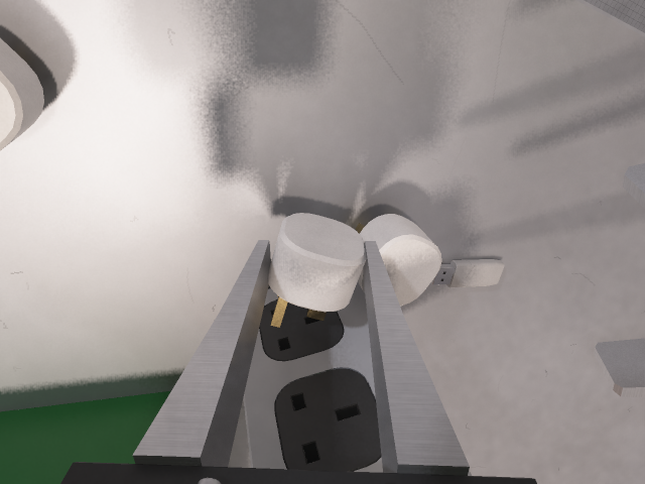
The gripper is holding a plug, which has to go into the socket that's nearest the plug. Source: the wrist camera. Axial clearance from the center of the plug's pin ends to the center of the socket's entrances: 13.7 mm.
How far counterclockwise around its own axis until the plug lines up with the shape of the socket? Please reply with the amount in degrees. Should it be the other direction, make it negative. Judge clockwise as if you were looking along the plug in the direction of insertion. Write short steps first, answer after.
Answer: Across its leading end, its midline runs from [274, 306] to [323, 319]
Matched to the socket, that would run from [274, 310] to [322, 314]
So it's rolled about 16° clockwise
Final answer: 16
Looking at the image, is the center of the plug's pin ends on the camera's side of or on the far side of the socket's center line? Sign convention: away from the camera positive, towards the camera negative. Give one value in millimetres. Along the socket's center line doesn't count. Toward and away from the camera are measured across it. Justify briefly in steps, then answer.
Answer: Leading end at [299, 312], socket at [299, 322]
Gap along the axis ≈ 13.7 mm
Pushed straight in, it lands at [304, 334]
Its miss has a component of 12.7 px towards the camera
Scale that way ≈ 1.45 px/mm
Offset = 12.7 / 1.45 = 8.8 mm
Final answer: -8.8
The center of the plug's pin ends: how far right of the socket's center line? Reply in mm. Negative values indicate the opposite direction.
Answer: 1.0
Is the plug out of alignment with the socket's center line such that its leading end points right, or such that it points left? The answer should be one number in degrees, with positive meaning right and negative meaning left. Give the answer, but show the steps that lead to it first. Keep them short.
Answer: Leading end at [299, 312]
30 mm back along its center line: [317, 257]
If it were straight, that would be at [286, 258]
The difference has a component of 30.5 px right
At about 2.38 px/mm, that's 30.5 / 2.38 = 12.8 mm
Its back end leans asin(12.8 / 30) = 25° that way, so its leading end points left
Final answer: -25
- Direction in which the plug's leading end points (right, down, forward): [-0.27, 0.86, 0.44]
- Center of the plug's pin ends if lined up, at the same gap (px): [294, 301]
